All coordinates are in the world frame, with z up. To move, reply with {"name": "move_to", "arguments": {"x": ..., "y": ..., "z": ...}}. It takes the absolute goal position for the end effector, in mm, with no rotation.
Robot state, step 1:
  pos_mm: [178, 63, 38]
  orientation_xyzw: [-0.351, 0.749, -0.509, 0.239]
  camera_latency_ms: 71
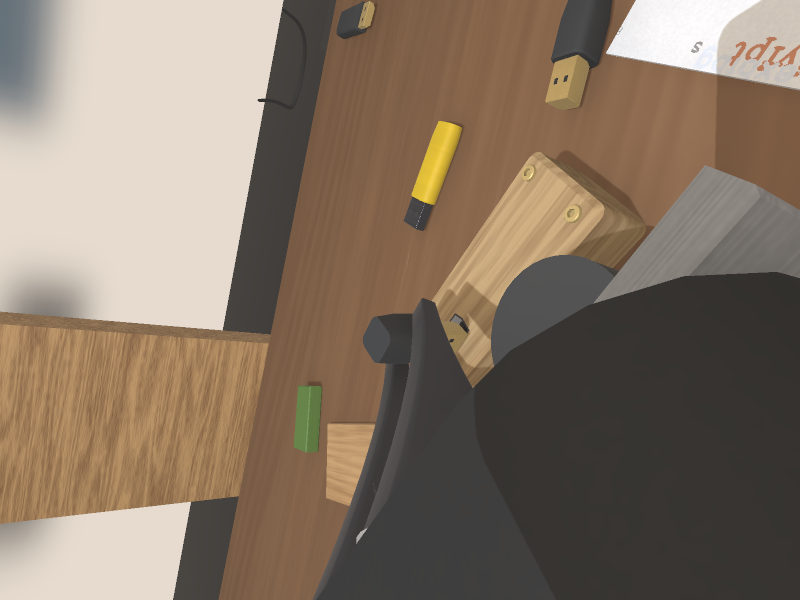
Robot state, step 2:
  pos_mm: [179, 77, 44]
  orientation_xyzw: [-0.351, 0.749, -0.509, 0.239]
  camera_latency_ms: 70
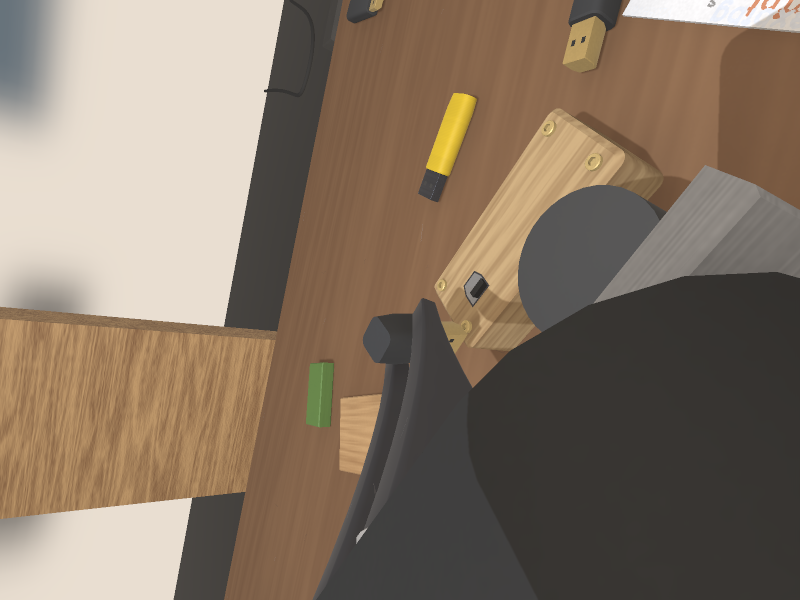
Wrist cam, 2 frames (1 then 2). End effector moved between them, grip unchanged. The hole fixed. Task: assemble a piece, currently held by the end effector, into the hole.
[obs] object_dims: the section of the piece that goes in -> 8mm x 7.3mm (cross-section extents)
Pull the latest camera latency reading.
70 ms
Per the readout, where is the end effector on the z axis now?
44 mm
